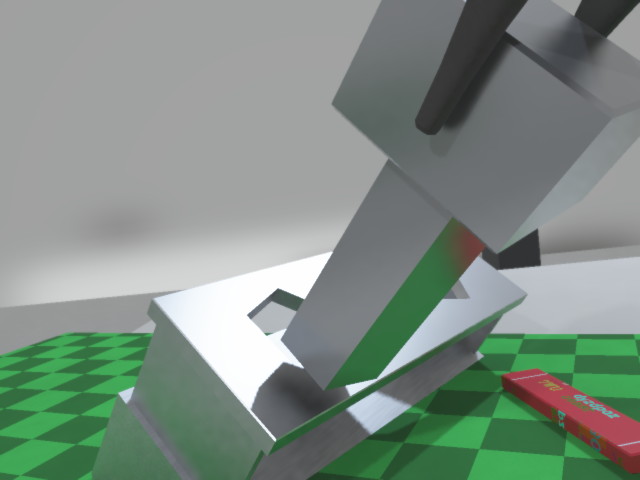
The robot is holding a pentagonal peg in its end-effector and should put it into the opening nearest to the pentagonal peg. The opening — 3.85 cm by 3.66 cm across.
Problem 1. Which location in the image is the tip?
(331, 346)
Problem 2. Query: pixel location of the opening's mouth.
(301, 326)
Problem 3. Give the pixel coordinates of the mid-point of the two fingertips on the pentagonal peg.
(482, 127)
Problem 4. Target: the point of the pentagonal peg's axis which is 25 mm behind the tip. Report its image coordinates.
(366, 296)
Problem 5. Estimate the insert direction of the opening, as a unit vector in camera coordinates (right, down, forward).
[-0.38, 0.79, 0.47]
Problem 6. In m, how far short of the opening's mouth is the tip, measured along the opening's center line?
0.0094 m
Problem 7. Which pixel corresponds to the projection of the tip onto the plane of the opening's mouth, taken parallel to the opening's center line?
(319, 367)
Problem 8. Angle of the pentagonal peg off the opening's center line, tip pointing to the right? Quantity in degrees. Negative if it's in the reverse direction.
-4
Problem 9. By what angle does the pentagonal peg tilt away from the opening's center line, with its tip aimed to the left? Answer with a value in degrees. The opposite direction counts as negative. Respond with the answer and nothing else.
4
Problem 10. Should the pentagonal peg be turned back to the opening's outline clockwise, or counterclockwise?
clockwise
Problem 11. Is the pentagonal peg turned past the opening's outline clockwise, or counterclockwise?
counterclockwise
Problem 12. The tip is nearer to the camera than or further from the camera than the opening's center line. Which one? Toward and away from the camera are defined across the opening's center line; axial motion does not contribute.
nearer
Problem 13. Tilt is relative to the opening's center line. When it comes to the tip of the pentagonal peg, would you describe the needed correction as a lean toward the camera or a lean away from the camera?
Toward
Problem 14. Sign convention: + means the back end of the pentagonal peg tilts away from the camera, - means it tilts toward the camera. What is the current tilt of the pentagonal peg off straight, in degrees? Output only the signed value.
-9
